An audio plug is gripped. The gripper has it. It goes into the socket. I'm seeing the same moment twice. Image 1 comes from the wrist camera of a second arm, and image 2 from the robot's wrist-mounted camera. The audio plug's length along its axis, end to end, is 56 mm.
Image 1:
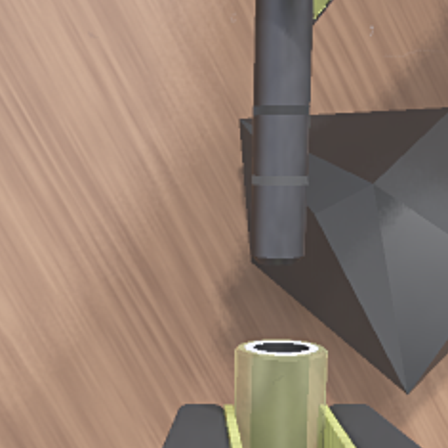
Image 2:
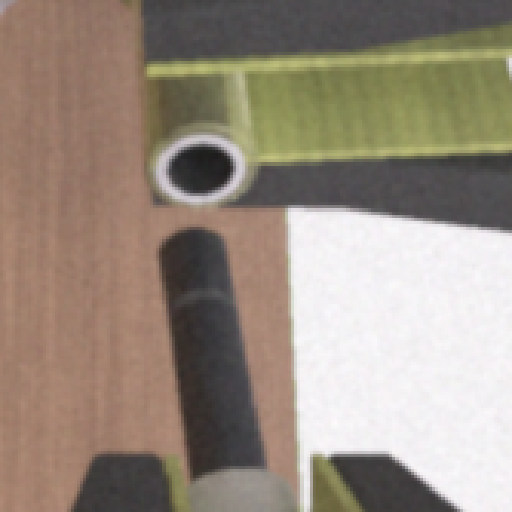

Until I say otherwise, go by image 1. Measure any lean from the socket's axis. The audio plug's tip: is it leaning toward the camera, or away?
away
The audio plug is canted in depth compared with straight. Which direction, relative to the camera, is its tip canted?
Away from the camera
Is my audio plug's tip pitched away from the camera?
Yes.
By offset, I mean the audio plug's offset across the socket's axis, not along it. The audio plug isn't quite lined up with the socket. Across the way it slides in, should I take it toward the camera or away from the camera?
toward
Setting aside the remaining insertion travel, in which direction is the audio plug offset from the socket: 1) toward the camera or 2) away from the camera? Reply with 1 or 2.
2
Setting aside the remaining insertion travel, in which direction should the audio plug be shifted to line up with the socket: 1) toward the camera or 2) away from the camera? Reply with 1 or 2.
1
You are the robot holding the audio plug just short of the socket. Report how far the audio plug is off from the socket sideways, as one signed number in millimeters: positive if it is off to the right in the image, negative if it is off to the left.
-0.7 mm
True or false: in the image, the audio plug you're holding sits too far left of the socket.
True
